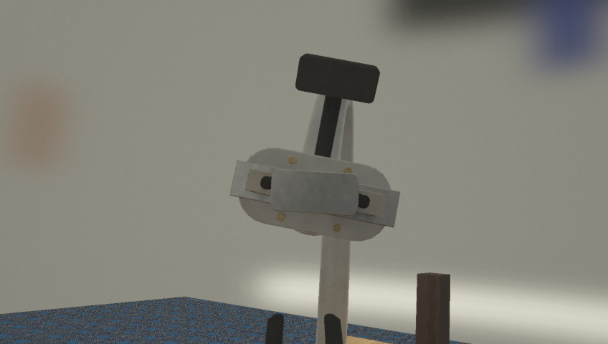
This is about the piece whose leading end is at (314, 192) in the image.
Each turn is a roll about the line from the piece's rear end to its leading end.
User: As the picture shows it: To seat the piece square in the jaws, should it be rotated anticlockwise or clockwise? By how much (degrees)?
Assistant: 7.2° clockwise

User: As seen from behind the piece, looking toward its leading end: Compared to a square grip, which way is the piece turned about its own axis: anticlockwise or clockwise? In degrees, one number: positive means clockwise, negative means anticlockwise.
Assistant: +7.2

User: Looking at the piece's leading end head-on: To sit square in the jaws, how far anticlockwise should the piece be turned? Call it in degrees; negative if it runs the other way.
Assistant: -7.2

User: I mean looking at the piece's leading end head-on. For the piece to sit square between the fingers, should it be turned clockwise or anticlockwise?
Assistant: clockwise
